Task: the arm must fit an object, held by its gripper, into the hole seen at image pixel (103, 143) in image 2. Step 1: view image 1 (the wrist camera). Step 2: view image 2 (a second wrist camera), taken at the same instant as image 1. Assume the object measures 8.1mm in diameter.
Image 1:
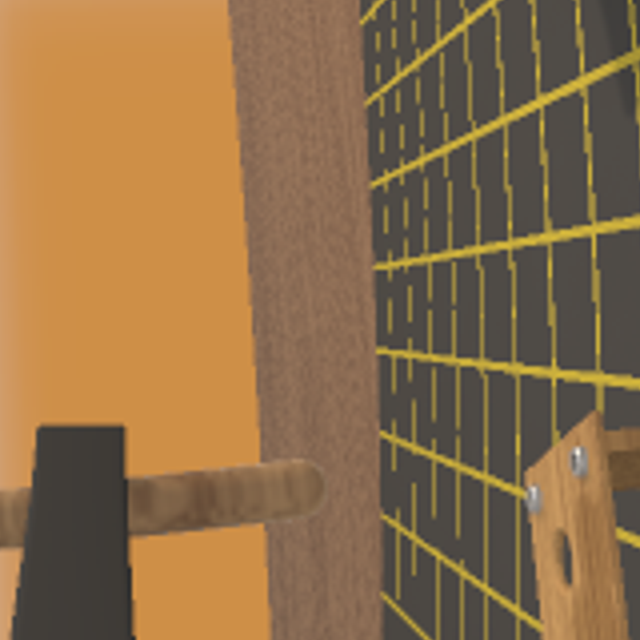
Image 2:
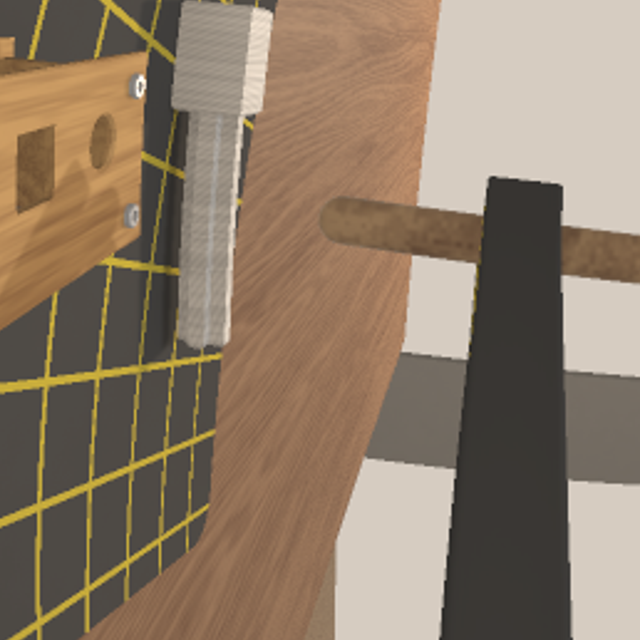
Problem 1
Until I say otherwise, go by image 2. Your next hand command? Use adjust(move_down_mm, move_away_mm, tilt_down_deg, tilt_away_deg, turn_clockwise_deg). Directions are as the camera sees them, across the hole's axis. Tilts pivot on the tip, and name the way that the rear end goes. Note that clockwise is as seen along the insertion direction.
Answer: adjust(-7.0, -13.4, -1, 4, 0)
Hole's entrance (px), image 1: [561, 561]
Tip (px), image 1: [327, 485]
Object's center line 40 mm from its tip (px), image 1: [32, 517]
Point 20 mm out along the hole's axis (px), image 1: [428, 572]
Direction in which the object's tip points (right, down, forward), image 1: [1.00, -0.09, 0.01]
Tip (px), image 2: [319, 216]
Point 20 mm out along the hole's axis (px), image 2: [215, 158]
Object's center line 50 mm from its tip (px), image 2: [617, 256]
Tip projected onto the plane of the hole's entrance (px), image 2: [129, 189]
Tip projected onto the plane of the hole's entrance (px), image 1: [573, 468]
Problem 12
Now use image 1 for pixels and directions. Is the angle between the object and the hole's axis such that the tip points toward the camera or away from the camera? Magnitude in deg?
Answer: Away, 0.5°
